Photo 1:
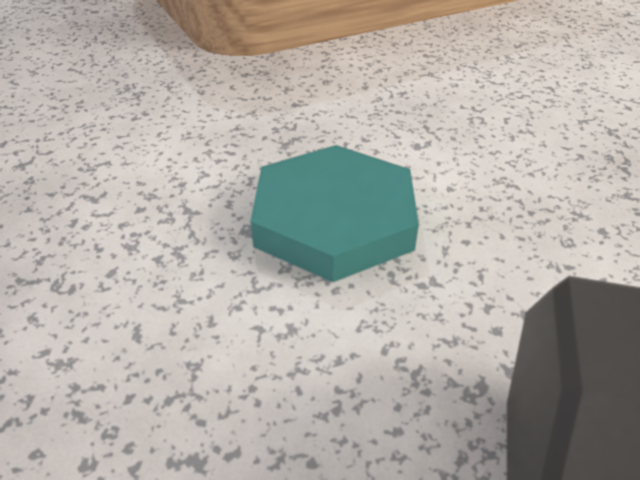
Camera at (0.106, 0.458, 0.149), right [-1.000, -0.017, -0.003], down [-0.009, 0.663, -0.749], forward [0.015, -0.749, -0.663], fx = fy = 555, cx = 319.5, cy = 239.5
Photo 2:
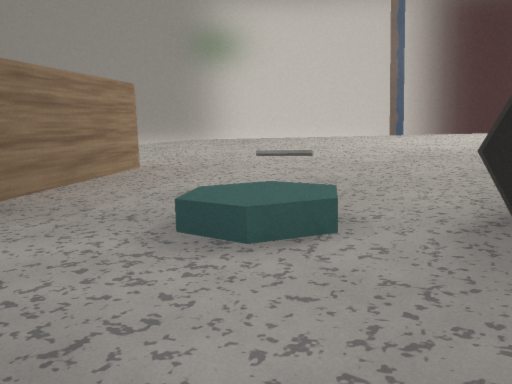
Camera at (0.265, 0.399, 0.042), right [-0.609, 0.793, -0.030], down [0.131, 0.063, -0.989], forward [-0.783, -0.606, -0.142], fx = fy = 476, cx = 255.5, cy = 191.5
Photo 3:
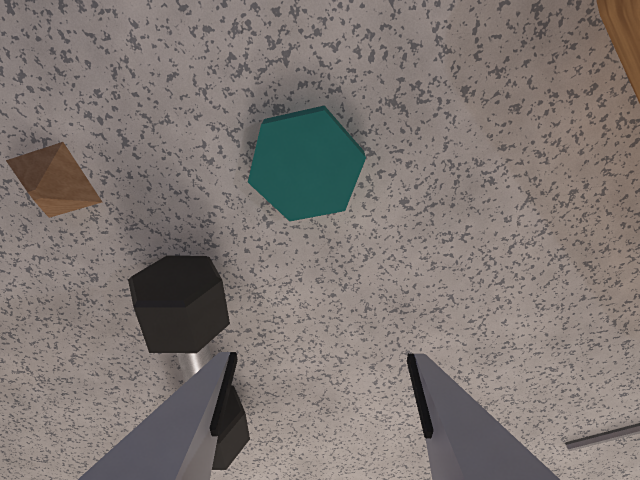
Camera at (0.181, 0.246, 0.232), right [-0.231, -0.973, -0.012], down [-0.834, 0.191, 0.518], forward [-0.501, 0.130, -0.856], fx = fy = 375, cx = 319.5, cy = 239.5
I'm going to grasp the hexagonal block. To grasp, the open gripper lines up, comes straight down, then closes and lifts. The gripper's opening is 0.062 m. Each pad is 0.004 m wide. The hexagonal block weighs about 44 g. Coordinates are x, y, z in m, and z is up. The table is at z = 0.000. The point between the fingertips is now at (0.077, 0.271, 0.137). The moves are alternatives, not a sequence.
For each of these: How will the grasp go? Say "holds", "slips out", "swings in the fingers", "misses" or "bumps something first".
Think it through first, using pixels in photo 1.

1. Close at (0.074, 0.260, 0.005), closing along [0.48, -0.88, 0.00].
Open fingertips: (364, 154) and (444, 229)
Their height above the table: 0.005 m
Way in: clear.
The fingers overlap it by 0.009 m from their tips.
They meet a corner or a slope.
That's too steep for friction to hold.
Answer: slips out

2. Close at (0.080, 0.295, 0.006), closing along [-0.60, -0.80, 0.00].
Open fingertips: (349, 284) and (434, 200)
Their height above the table: 0.006 m
Way in: clear.
The fingers overlap it by 0.008 m from their tips.
They meet a corner or a slope.
That's too steep for friction to hold.
Answer: slips out
